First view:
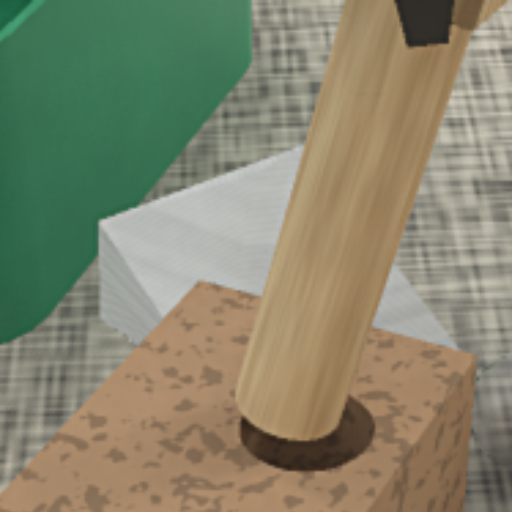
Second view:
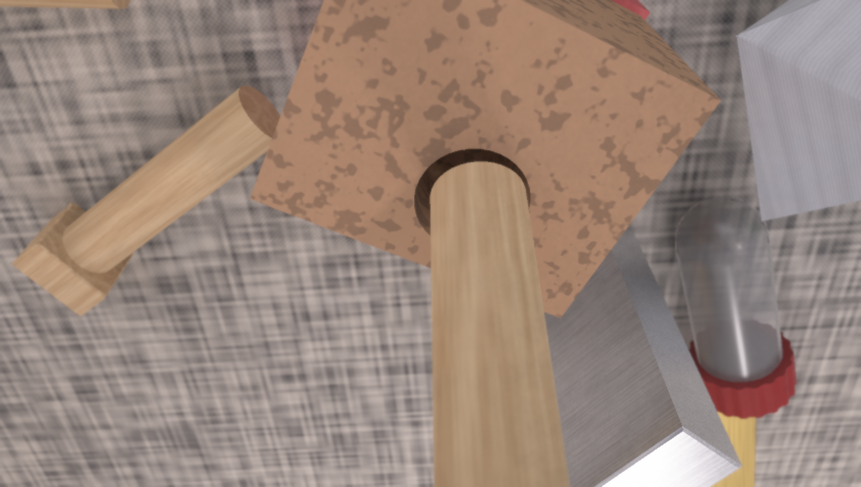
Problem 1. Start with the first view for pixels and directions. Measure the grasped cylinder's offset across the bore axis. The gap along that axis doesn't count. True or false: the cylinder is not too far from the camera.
False
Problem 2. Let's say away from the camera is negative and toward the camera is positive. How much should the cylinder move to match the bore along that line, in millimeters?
+0.8 mm
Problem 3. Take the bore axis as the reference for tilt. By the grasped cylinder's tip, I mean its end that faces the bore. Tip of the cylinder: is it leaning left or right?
Left.
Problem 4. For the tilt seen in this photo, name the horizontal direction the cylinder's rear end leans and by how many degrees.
Right, 14°
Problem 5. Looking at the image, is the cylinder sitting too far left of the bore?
Yes
